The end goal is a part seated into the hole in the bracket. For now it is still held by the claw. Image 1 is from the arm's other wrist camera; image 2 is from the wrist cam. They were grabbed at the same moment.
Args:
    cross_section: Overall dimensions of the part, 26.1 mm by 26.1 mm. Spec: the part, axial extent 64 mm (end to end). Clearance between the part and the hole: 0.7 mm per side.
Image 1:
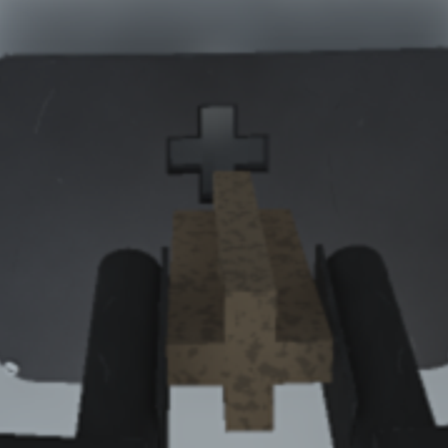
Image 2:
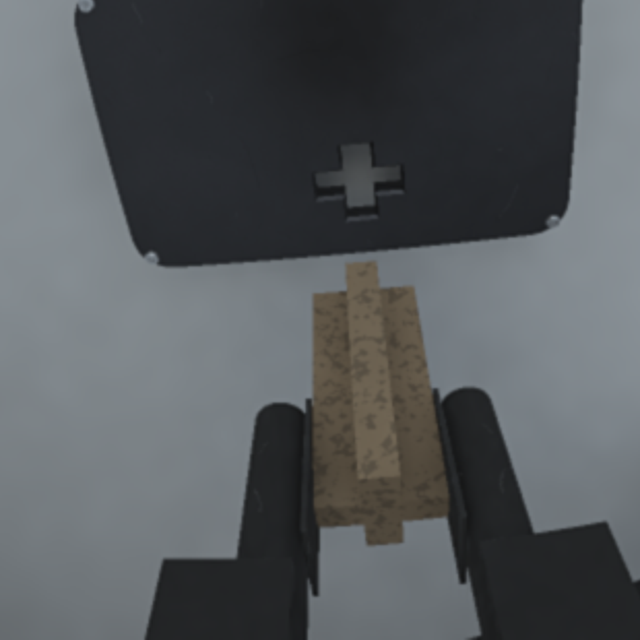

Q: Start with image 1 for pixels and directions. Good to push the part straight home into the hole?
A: No. Shift the part 0.0014 m left and 0.0005 m toward the camera. Then guide it straight in.
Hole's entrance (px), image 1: (218, 154)
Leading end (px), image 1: (231, 225)
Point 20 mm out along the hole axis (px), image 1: (220, 175)
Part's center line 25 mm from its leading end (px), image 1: (237, 269)
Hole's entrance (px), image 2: (358, 183)
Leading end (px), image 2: (364, 301)
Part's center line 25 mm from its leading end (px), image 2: (370, 371)
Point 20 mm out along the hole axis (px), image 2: (362, 218)
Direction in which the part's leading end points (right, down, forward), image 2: [-0.07, -0.49, 0.87]
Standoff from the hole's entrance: 0.0572 m
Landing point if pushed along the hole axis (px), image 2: (354, 182)
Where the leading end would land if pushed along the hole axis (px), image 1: (223, 156)
